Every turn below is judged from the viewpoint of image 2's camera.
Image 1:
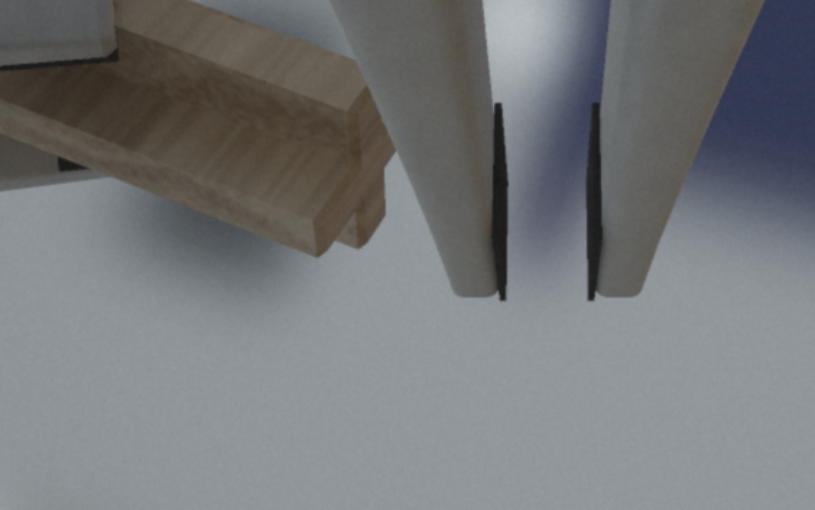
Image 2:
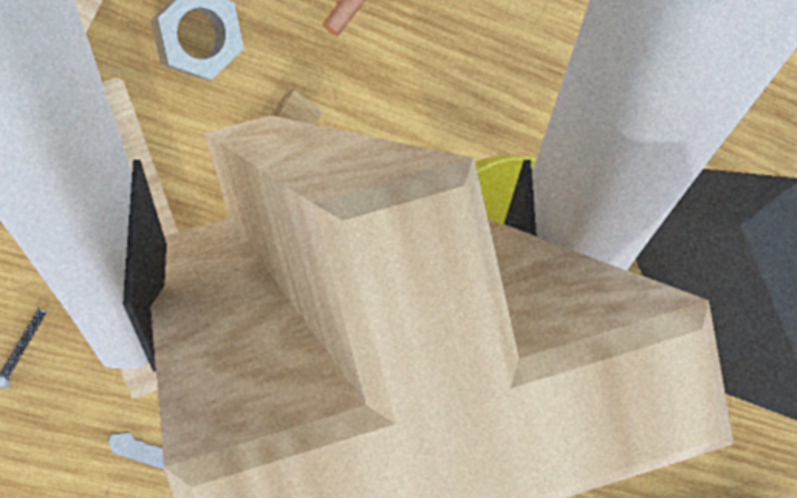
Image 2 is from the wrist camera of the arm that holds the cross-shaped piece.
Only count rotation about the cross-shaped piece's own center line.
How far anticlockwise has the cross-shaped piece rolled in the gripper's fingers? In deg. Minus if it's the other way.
15
